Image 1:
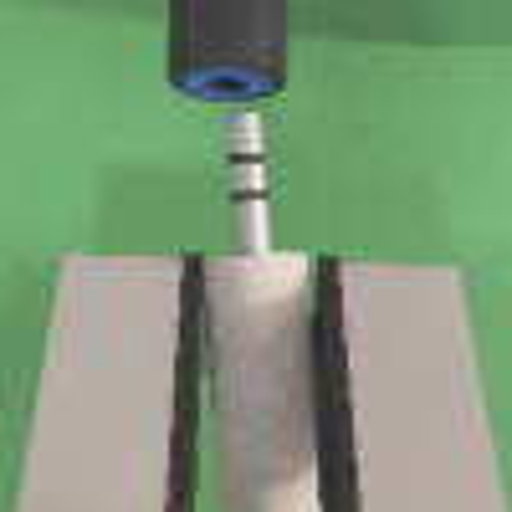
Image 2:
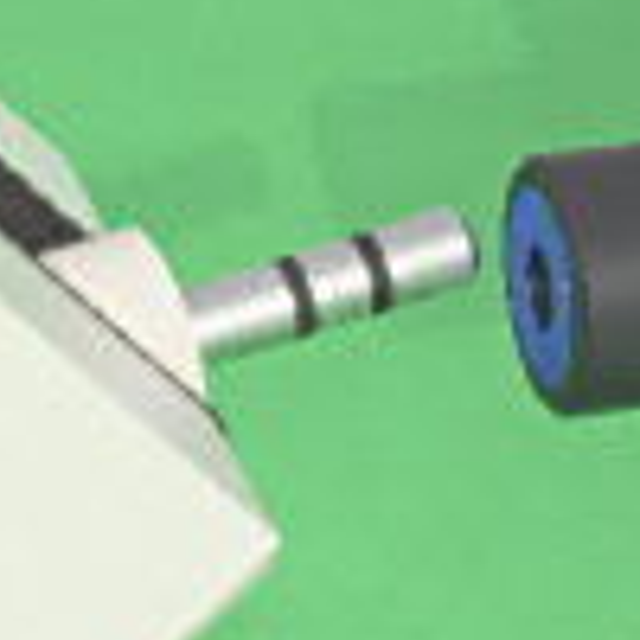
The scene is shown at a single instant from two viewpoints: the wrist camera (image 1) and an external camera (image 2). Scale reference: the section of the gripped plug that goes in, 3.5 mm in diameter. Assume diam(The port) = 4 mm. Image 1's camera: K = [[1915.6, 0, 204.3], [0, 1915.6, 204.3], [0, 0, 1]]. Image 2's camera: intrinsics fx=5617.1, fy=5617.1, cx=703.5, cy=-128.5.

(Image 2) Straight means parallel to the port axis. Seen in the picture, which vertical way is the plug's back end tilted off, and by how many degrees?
Down, 9.9°
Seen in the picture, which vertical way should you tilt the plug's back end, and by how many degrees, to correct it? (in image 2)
Up, 9.9°
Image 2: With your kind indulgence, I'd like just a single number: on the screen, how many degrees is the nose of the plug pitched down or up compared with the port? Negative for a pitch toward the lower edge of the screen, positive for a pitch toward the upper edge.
+9.9°
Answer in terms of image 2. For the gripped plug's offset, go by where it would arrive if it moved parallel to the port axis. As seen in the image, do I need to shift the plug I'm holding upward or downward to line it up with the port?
downward
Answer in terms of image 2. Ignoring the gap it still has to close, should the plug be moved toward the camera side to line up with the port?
No
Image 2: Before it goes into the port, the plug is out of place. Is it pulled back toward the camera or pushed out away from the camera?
Pulled back
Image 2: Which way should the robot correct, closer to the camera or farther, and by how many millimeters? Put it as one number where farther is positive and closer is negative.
+2.9 mm
